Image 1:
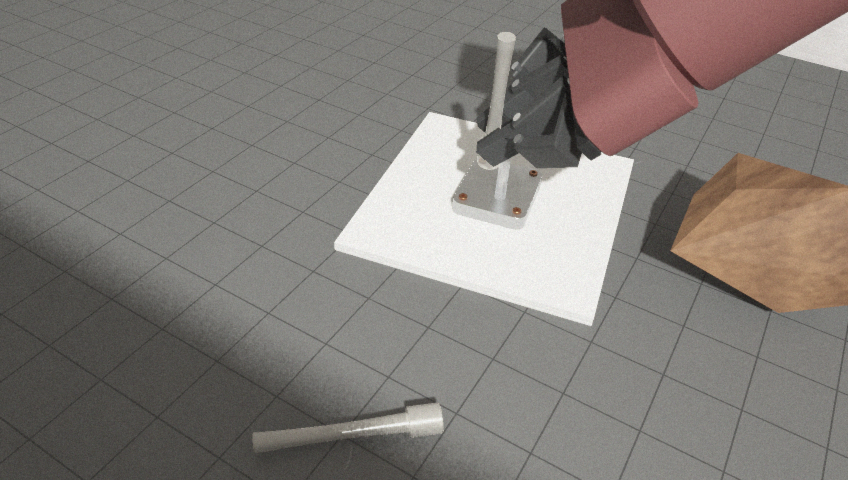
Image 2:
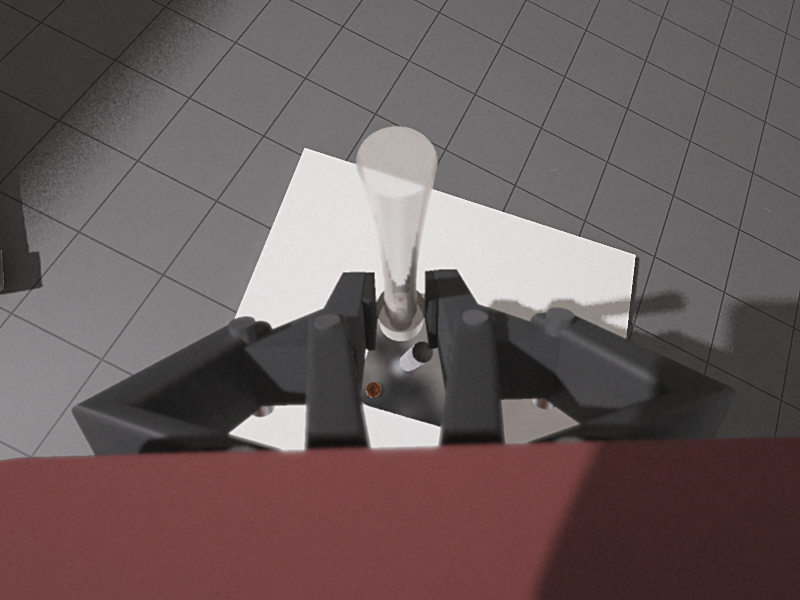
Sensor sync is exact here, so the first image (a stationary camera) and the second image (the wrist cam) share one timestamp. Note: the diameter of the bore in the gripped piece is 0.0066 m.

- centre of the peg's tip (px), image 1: (505, 158)
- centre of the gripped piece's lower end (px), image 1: (488, 162)
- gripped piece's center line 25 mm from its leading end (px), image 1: (494, 125)
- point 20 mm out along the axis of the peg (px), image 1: (510, 126)
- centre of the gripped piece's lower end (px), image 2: (401, 319)
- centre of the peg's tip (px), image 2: (422, 352)
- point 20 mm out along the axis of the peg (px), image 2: (438, 340)
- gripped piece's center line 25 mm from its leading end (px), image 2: (400, 295)
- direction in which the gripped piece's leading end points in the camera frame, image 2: [0.01, 0.26, 0.97]
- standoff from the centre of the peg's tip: 1.0 mm
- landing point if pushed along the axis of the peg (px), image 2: (400, 320)
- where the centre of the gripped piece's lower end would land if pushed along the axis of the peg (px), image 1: (488, 163)
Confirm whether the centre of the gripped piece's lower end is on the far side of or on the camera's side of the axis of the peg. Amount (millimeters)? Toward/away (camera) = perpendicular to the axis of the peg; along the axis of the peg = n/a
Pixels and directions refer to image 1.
6.8 mm to the camera's side
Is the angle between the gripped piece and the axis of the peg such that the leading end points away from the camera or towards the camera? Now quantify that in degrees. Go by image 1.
8 degrees away
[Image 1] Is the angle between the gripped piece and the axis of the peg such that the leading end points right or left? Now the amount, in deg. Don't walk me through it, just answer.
1 degree left
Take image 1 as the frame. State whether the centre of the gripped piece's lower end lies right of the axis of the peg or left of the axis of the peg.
left
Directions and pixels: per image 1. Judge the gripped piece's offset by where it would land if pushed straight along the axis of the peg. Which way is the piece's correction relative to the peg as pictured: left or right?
Right
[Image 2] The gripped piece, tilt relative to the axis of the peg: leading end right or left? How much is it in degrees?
8 degrees right
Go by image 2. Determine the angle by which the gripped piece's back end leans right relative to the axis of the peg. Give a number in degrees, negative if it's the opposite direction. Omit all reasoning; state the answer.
-8
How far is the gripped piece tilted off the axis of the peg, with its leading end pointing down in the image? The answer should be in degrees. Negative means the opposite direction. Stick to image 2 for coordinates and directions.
0
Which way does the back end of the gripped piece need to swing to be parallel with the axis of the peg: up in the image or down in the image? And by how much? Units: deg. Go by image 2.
0 degrees
